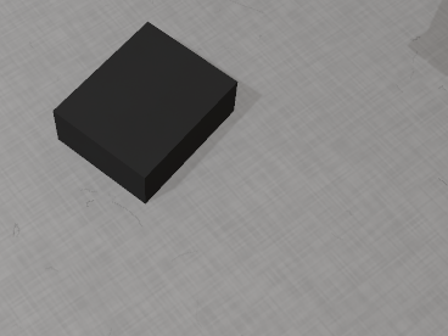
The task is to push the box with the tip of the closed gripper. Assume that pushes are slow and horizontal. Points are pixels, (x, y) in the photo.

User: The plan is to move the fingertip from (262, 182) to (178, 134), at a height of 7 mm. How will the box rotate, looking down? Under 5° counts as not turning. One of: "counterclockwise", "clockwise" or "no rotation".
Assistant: no rotation

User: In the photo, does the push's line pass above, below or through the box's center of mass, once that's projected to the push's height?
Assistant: Through it

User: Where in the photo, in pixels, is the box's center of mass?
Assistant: (146, 110)

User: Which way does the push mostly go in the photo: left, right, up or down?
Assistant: left
